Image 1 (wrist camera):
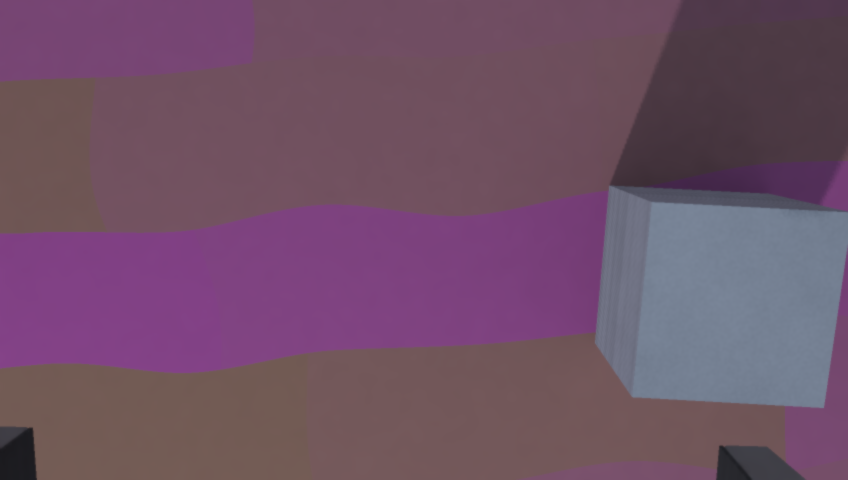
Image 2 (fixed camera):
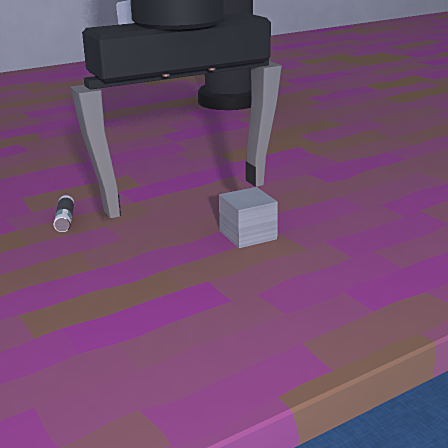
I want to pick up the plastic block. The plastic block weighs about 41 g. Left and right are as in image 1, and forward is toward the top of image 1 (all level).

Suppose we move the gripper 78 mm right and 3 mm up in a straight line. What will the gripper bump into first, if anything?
Nothing
